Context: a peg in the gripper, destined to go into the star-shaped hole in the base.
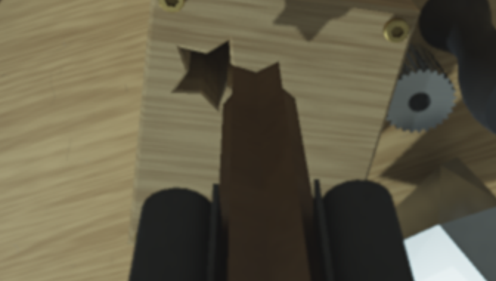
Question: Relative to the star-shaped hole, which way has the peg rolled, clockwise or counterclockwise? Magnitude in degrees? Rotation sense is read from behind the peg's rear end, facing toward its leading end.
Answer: Clockwise, 4°
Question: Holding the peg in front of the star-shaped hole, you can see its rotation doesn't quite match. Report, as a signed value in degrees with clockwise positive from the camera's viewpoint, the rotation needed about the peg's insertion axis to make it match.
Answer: -4 degrees
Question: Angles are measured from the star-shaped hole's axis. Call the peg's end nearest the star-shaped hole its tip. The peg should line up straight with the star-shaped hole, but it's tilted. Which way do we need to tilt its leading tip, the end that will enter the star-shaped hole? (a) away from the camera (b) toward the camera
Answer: b
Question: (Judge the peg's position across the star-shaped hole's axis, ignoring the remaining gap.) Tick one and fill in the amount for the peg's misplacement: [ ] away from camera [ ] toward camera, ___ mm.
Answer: Toward camera, 2 mm
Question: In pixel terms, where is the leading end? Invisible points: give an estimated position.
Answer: (258, 89)
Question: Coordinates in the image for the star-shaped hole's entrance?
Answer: (211, 74)
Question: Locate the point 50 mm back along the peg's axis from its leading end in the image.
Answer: (266, 225)
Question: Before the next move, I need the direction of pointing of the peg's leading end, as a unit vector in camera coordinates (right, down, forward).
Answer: [-0.04, -0.41, 0.91]
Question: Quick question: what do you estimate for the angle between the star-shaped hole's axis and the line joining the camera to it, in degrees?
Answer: 29°
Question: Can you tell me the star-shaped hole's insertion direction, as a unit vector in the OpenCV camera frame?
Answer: [-0.05, -0.44, 0.89]
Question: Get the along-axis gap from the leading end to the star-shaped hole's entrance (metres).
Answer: 0.012 m
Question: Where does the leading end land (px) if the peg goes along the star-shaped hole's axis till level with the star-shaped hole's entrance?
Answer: (256, 67)
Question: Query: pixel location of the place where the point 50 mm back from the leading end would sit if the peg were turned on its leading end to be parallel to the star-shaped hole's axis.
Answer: (270, 232)
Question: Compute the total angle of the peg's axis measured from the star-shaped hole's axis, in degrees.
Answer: 2°
